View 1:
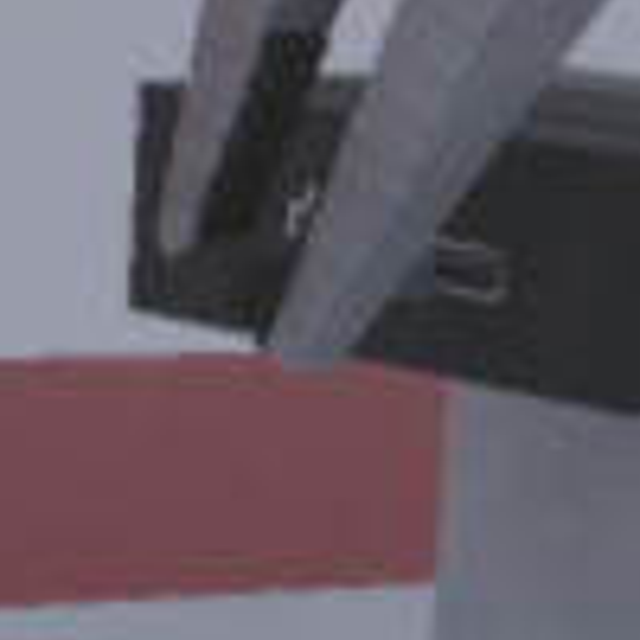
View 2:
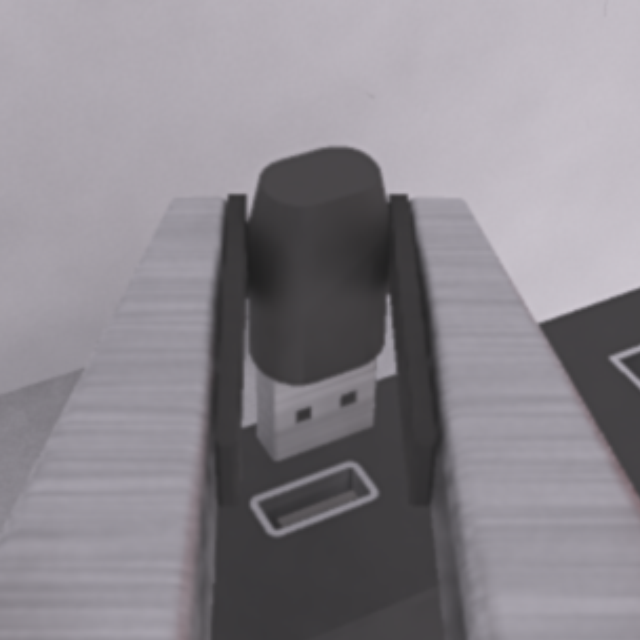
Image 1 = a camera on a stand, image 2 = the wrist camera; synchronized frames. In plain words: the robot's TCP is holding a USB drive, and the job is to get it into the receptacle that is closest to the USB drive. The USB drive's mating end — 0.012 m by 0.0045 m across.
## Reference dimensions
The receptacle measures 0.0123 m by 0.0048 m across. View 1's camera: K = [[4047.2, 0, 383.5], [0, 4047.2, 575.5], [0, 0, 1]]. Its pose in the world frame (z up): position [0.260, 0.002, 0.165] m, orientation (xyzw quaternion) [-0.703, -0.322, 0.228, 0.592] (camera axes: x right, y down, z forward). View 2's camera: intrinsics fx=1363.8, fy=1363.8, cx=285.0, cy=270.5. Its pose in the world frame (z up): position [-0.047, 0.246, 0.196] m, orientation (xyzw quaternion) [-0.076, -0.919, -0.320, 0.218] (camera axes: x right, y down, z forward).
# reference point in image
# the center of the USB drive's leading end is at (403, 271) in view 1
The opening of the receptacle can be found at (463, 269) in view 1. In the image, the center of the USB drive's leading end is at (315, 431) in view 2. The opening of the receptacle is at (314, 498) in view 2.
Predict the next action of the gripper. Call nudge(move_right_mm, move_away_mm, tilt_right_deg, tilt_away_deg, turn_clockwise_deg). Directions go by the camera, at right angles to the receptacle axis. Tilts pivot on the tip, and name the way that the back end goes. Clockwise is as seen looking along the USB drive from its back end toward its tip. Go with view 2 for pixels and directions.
nudge(0.0, 0.1, 0, 0, 0)
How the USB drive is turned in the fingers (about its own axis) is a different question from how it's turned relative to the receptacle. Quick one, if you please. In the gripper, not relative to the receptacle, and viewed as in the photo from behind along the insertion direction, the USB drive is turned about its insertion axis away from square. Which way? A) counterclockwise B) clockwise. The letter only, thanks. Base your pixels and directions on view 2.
A
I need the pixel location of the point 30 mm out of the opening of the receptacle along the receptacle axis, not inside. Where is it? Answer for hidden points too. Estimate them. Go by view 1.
(287, 278)
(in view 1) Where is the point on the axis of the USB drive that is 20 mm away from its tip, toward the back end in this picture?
(283, 278)
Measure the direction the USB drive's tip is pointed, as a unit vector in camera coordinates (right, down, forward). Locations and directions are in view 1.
[0.72, -0.09, 0.69]
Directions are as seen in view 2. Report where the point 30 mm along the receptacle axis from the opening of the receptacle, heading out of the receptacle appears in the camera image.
(318, 291)
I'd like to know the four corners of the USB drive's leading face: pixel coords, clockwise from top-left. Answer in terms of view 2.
(256, 436), (354, 401), (374, 427), (274, 463)
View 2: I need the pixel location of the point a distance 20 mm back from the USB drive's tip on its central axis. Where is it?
(318, 287)
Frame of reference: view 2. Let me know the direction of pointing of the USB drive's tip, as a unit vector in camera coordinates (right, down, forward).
[0.00, 0.78, 0.62]
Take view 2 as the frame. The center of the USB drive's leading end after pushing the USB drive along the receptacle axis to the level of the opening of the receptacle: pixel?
(314, 499)
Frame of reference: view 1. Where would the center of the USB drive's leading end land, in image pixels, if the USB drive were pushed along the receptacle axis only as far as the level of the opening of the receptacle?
(464, 268)
